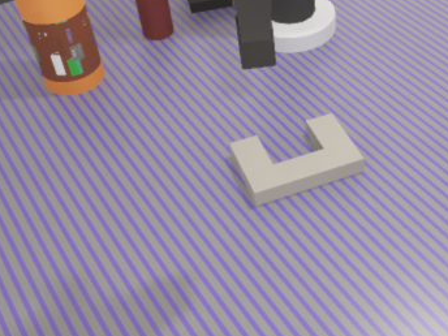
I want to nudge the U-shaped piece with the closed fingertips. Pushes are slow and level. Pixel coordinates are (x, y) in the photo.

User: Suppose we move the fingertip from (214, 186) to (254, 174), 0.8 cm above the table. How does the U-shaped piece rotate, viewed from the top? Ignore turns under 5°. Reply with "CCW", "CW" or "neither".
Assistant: neither
